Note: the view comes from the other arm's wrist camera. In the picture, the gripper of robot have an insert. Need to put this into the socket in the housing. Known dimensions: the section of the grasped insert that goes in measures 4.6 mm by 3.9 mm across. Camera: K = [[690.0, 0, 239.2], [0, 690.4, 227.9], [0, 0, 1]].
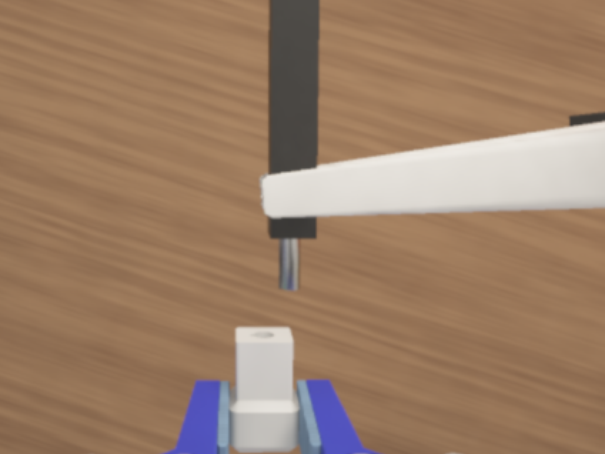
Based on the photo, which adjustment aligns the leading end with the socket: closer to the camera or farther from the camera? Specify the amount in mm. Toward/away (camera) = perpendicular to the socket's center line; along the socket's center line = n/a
3.1 mm closer
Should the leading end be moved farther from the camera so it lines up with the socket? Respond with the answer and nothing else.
No
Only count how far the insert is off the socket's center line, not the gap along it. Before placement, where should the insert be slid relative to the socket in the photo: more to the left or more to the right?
It should be slid more to the left.
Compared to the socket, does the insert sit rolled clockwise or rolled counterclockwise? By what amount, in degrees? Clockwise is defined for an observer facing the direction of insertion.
Can't tell exactly from this view: probably between 7° clockwise and 25° counterclockwise. A closer look or another angle would help.
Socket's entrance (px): (263, 334)
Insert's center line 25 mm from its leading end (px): (291, 171)
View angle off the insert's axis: 79°
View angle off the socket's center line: 72°
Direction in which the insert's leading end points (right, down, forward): [0.00, 0.99, 0.11]
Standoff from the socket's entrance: 9.3 mm
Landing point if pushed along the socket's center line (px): (290, 330)
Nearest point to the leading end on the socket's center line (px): (263, 291)
